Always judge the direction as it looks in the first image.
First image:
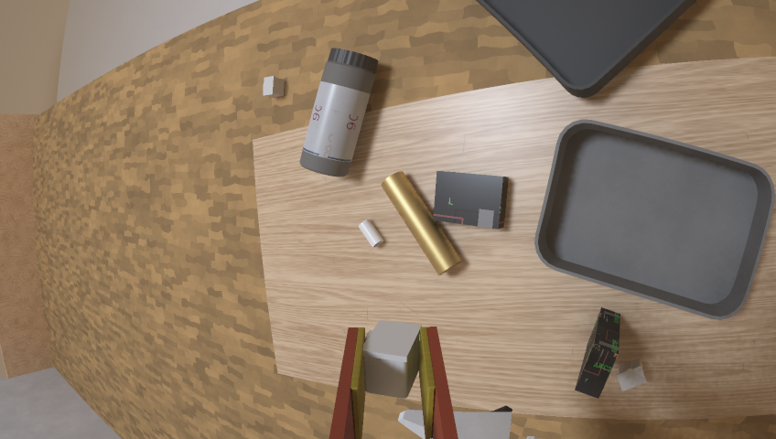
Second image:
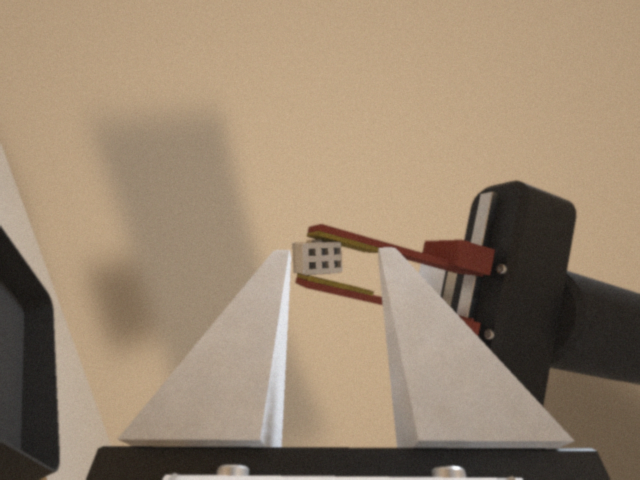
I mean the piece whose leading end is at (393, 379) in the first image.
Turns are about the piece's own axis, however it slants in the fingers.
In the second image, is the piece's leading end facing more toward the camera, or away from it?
toward
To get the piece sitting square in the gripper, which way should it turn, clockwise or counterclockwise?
counterclockwise
